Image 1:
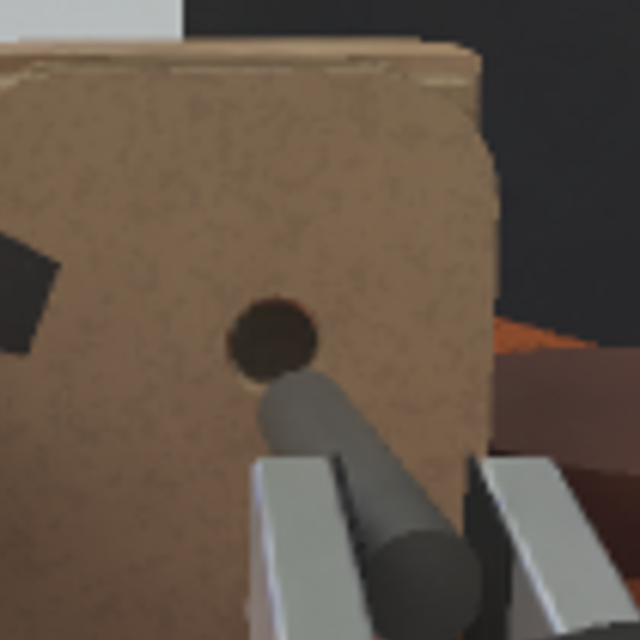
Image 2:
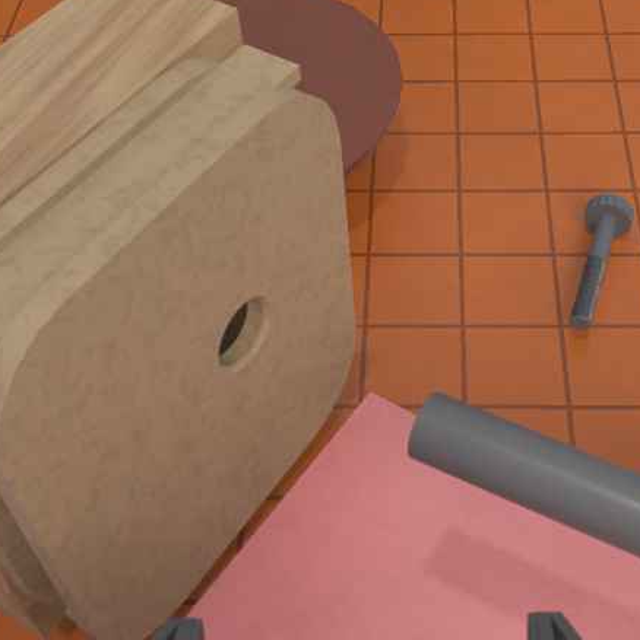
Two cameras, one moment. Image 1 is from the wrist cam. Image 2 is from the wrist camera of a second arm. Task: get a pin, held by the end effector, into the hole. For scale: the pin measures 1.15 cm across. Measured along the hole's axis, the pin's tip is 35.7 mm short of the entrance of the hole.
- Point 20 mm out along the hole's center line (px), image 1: [289, 382]
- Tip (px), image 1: [303, 415]
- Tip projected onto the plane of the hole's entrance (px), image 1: [276, 347]
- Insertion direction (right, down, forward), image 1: [-0.04, -0.28, 0.96]
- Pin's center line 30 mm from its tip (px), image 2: [601, 499]
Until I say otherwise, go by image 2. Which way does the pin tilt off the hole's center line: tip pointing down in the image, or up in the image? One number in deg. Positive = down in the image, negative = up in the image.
4
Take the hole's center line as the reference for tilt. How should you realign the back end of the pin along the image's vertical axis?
Tilt it down
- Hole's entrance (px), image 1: [275, 346]
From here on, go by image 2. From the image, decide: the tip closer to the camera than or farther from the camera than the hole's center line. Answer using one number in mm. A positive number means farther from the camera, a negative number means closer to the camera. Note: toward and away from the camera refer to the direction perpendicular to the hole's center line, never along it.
0
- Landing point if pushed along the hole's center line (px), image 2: [245, 334]
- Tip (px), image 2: [424, 424]
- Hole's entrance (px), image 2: [245, 334]
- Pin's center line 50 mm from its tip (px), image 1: [383, 532]
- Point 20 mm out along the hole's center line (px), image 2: [342, 383]
